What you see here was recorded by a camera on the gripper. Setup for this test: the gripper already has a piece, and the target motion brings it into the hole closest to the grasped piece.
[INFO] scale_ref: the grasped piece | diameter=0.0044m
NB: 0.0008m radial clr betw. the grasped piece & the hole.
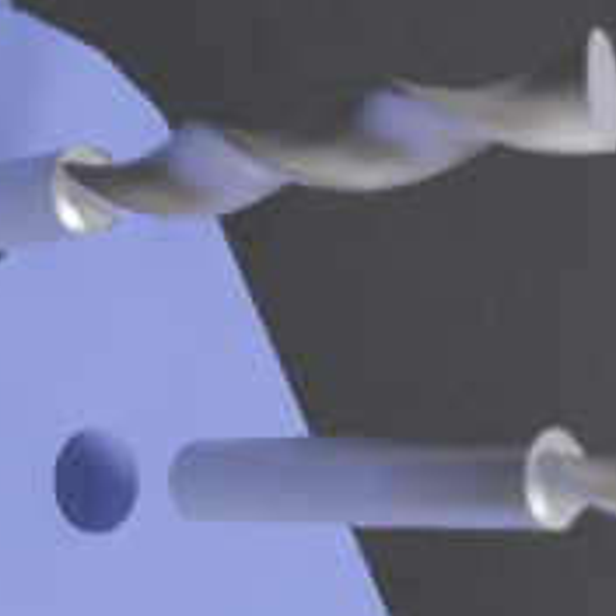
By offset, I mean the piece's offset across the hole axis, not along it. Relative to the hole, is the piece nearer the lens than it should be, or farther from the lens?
Farther
